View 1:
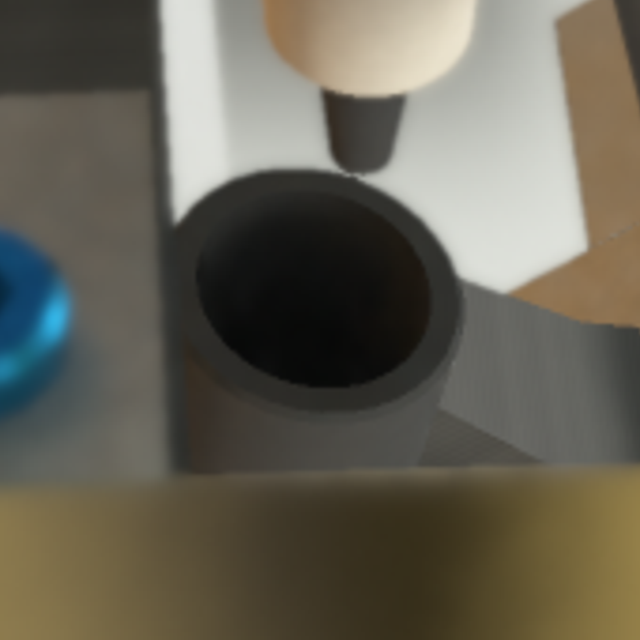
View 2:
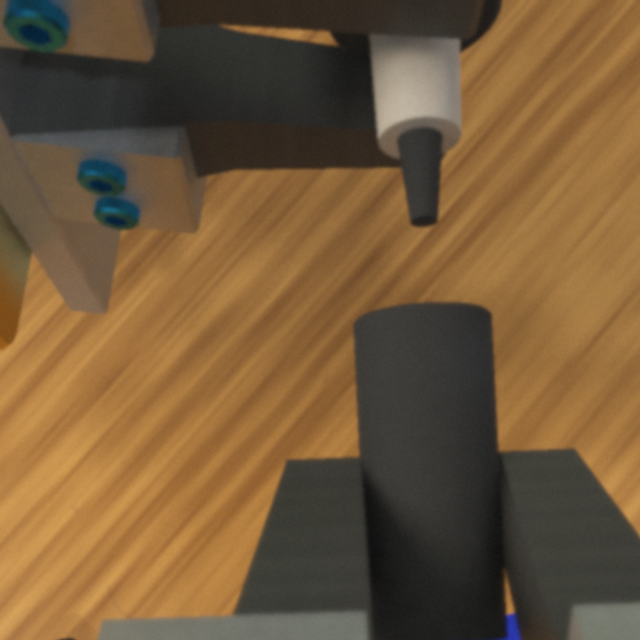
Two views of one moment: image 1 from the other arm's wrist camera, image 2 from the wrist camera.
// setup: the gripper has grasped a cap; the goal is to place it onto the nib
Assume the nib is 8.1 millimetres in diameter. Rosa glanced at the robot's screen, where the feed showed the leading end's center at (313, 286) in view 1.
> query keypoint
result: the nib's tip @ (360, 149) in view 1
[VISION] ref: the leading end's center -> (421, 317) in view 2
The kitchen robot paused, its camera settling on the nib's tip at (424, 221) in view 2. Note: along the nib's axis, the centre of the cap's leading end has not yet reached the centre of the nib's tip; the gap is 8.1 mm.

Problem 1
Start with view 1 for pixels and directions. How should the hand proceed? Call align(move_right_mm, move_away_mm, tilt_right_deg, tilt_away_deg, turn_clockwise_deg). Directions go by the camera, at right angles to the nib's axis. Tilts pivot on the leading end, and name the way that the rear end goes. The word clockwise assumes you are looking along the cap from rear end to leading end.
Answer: align(1.6, 0.6, 8, 0, 0)
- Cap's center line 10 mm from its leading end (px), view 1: (277, 419)
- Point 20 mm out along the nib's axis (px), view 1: (347, 436)
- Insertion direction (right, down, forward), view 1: [-0.08, -0.69, -0.71]
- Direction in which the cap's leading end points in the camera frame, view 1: [0.05, -0.69, -0.73]
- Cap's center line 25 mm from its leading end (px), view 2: (435, 603)
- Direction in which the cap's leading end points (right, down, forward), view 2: [-0.04, -1.00, 0.03]
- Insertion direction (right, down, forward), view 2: [-0.03, -0.99, 0.16]
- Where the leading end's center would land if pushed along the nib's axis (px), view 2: (417, 230)
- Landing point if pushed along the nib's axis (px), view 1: (317, 160)
